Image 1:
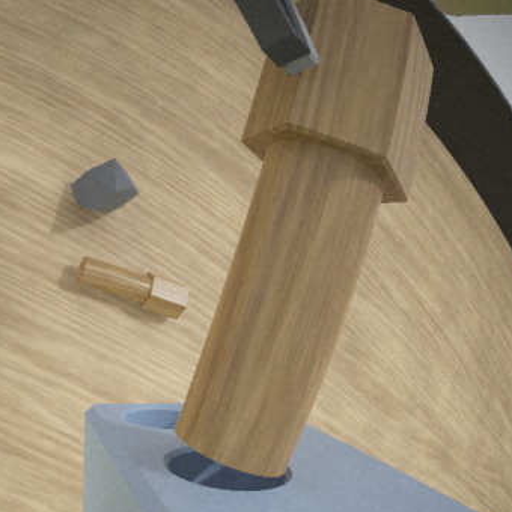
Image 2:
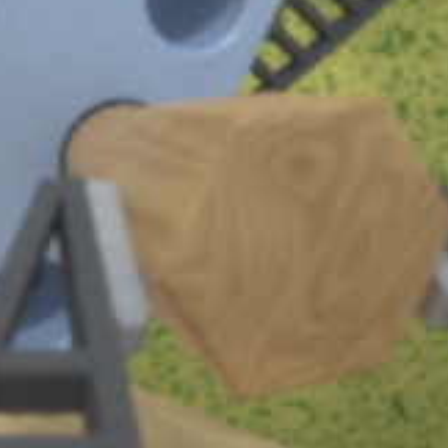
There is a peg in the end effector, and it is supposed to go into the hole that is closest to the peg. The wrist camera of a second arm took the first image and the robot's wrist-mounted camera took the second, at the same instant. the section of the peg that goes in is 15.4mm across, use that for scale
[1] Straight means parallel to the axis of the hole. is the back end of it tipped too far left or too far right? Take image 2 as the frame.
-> left

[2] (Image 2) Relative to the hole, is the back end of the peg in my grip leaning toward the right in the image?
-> No

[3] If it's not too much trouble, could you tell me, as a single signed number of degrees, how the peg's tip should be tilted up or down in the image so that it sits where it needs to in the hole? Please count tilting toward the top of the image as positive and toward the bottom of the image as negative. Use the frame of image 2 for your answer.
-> +12°

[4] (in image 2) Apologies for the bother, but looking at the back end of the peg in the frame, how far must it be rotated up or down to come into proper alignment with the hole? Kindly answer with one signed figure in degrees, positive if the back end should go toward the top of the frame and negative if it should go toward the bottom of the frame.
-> -12°
